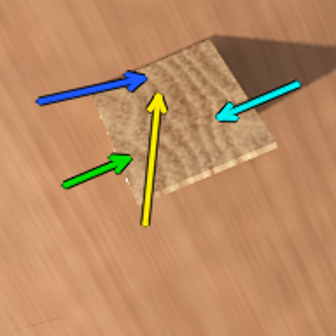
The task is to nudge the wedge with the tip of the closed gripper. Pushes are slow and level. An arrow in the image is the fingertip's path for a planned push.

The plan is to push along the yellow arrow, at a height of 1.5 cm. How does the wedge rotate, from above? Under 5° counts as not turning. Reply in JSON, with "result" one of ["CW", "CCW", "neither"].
{"result": "CW"}
